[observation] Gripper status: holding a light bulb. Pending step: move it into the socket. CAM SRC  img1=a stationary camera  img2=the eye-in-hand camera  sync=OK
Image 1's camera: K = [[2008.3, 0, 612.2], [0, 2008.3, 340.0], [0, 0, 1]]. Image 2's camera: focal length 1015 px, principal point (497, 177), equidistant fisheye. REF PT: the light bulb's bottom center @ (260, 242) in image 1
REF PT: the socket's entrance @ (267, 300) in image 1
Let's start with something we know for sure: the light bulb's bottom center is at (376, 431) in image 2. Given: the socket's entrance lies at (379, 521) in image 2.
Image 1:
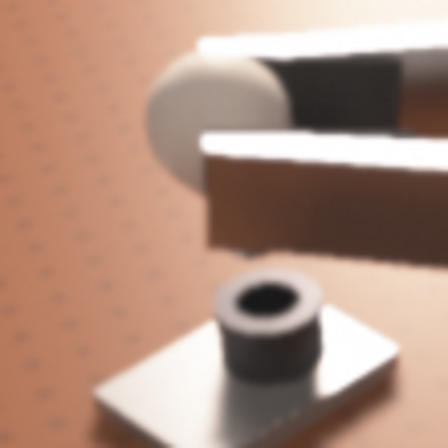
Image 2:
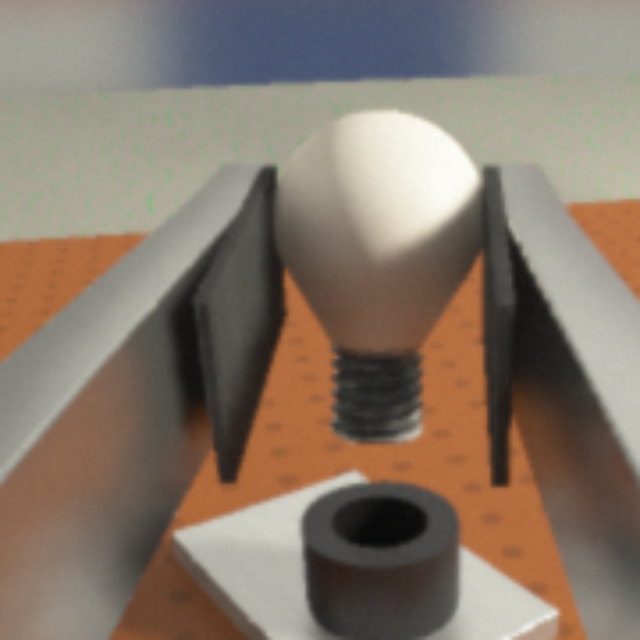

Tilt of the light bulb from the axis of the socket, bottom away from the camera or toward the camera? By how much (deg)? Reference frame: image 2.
toward, 11 degrees

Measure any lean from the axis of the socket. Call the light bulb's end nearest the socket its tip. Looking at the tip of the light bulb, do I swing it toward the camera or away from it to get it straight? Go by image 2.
Away

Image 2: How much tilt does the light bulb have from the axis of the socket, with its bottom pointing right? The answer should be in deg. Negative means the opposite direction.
-2

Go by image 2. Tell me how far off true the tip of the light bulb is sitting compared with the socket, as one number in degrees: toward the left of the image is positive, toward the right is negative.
2°

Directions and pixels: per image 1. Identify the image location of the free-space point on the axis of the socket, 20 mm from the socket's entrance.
(257, 214)

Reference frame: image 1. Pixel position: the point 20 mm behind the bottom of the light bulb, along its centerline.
(229, 156)

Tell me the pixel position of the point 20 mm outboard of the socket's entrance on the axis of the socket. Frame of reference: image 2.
(375, 387)

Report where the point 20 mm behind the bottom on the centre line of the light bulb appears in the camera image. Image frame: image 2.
(378, 277)

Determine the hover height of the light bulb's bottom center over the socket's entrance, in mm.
13.6 mm

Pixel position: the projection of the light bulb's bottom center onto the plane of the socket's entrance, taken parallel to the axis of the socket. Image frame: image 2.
(379, 520)

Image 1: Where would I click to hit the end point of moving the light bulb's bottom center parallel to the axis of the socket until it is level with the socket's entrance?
(266, 300)

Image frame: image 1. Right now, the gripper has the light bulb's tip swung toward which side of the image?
Right

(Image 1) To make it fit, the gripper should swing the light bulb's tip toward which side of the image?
Left
